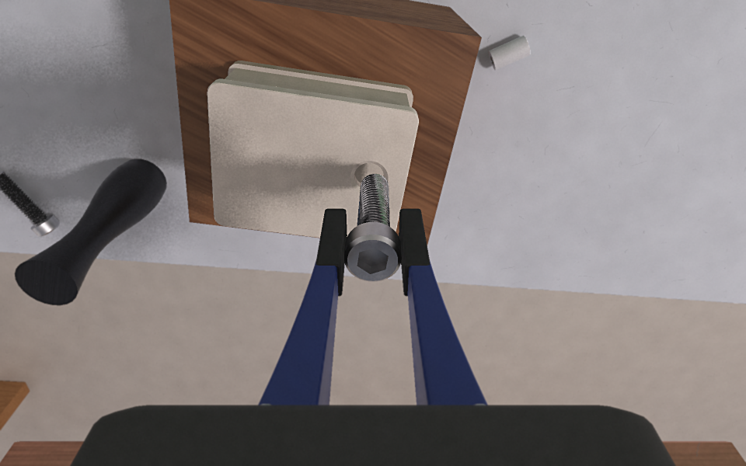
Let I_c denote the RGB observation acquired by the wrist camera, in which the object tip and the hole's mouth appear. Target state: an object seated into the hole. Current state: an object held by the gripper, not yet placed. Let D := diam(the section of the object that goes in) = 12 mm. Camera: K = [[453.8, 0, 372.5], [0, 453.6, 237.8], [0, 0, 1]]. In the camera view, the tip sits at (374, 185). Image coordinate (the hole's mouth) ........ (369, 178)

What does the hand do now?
Shift the object 2.4 mm to the left and 1.8 mm away from the viewer. Then push it straight in.
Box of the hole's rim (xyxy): [354, 164, 383, 191]
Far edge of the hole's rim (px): (369, 191)
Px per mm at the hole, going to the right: 2.3
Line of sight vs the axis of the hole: 26°
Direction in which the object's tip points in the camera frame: [0.01, -0.54, 0.84]
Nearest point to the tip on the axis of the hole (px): (368, 189)
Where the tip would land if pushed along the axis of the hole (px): (374, 174)
